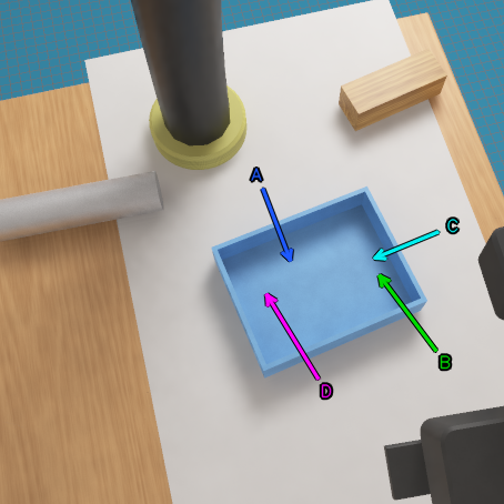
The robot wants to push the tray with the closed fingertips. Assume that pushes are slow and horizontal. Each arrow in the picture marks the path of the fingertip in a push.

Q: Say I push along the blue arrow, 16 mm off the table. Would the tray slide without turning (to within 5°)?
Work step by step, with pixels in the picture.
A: The push goes from (263, 189) to (290, 259).
In the picture, it goes mostly down.
The center of mass is at (316, 281).
The push's line passes left of the center of mass.
Pushing down, left of the center of mass, turns it counterclockwise.
Answer: No.
